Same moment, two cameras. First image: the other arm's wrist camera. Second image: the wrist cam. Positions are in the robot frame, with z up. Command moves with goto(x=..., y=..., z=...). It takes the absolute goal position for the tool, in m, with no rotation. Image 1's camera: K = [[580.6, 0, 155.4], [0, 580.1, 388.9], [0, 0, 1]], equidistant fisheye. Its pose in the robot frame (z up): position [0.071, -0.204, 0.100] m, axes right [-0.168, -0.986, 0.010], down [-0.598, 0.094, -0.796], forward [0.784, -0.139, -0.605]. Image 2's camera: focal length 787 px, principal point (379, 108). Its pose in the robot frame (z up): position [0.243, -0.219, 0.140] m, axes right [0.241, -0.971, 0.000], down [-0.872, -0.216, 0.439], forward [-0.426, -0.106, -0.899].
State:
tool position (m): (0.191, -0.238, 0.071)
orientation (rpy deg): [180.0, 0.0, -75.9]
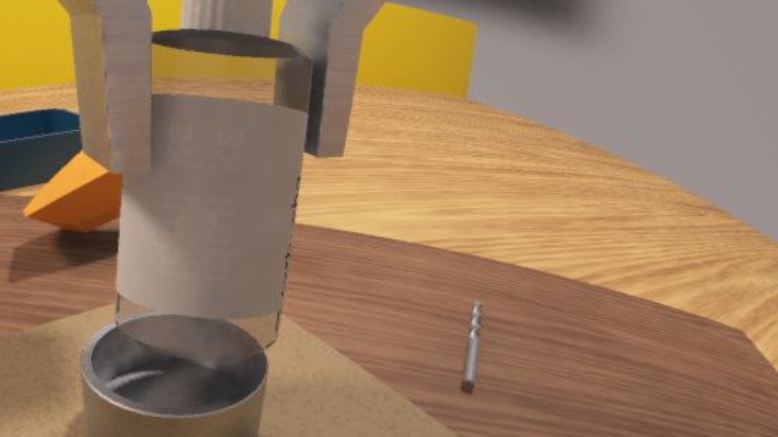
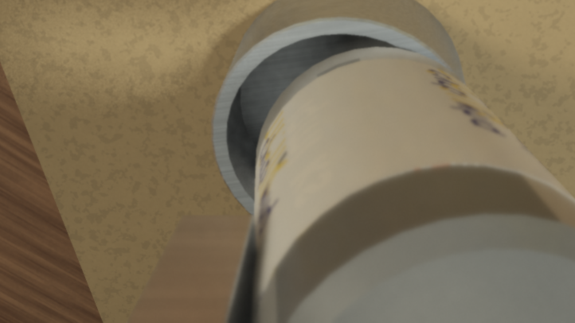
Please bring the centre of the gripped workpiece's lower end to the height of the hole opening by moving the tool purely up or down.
goto(x=0.191, y=-0.238, z=0.066)
